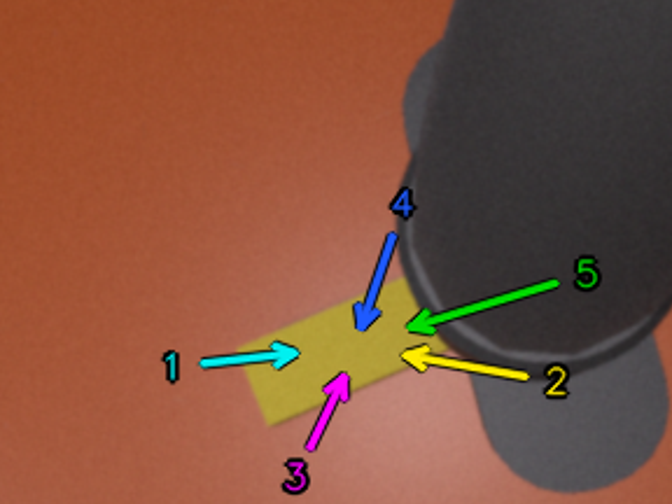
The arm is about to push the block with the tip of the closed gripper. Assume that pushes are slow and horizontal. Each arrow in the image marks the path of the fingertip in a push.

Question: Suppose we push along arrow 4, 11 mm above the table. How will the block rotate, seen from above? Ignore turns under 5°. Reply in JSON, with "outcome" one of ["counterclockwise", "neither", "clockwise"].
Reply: {"outcome": "clockwise"}
